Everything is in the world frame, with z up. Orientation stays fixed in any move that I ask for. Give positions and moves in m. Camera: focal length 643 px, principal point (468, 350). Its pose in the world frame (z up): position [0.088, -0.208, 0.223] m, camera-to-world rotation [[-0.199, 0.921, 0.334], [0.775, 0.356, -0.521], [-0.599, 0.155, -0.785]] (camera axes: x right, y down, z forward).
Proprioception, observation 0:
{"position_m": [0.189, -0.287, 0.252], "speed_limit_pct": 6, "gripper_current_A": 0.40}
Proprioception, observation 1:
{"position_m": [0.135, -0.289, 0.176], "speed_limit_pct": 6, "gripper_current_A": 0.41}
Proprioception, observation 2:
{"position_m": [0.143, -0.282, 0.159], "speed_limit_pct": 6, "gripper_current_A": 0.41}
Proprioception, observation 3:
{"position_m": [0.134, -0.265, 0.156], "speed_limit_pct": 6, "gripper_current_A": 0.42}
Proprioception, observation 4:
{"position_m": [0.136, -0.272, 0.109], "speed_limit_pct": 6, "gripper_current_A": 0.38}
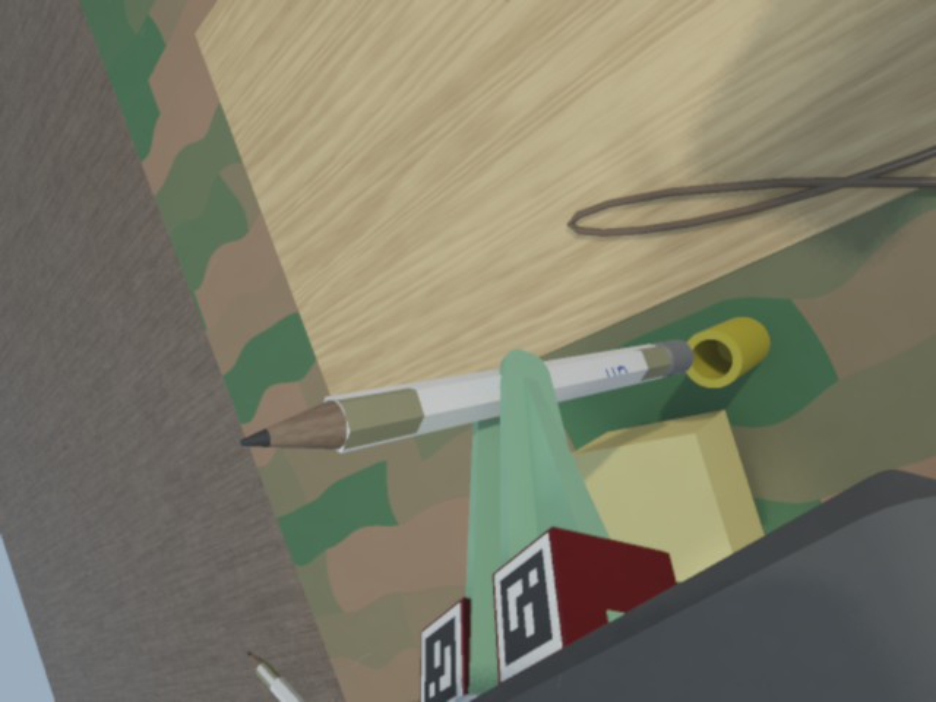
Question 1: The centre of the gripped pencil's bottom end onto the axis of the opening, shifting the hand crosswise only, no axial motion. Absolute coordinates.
[0.136, -0.265, 0.109]
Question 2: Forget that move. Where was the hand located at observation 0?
[0.189, -0.287, 0.252]
